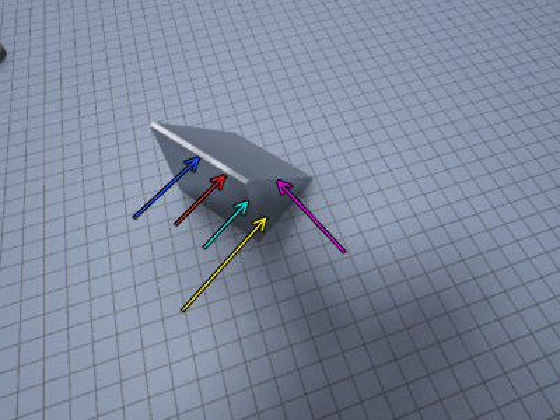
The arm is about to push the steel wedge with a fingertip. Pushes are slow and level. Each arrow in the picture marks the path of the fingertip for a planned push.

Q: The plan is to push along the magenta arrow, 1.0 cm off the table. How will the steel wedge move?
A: It slides, and turns counterclockwise by about 10° (seen from above).
